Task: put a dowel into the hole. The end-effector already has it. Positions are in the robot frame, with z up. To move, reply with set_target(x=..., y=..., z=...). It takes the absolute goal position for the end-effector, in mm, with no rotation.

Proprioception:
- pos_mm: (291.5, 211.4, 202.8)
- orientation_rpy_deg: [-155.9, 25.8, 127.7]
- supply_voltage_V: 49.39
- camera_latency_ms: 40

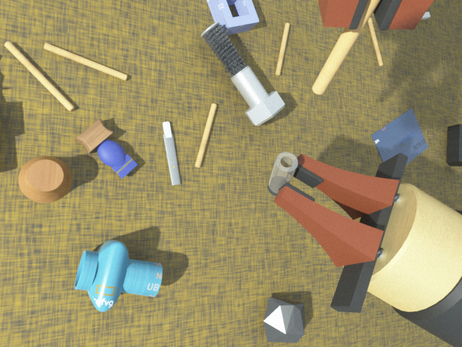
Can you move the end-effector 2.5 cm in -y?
set_target(x=291.5, y=186.4, z=202.8)
